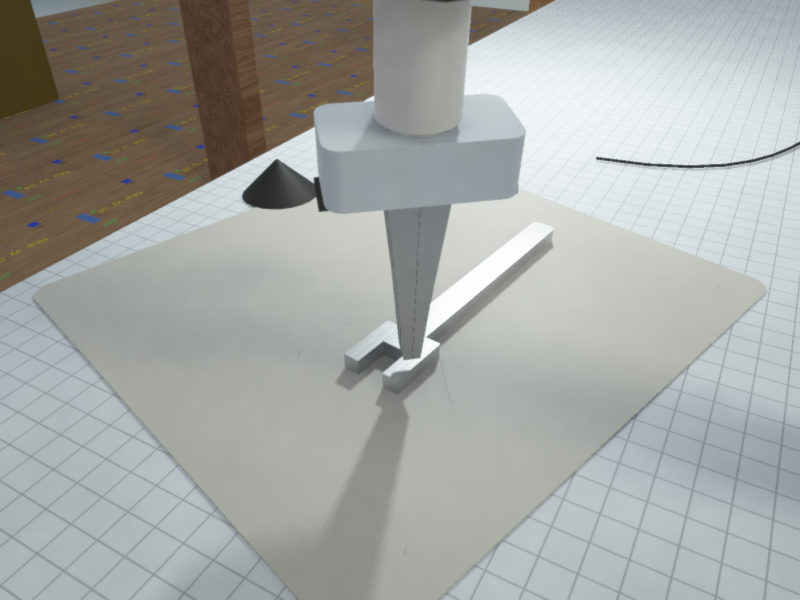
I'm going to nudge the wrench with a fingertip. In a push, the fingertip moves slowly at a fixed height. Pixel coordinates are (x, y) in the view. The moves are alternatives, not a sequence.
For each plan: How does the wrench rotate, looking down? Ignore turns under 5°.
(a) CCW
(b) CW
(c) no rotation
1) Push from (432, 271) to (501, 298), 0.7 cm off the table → b
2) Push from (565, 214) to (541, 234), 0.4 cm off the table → c
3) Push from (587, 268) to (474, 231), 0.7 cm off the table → a
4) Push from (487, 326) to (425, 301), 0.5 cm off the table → b
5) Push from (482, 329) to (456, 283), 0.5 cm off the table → c
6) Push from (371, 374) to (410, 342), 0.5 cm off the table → c
